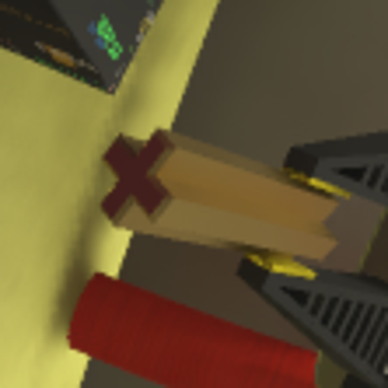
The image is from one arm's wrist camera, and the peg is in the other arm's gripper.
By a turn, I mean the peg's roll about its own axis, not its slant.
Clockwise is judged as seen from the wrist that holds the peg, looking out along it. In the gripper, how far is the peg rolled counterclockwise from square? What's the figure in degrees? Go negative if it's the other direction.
19.0
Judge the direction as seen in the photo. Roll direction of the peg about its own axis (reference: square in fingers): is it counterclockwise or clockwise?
clockwise
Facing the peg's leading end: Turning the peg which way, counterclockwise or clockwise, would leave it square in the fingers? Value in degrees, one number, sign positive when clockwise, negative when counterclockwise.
-19.0
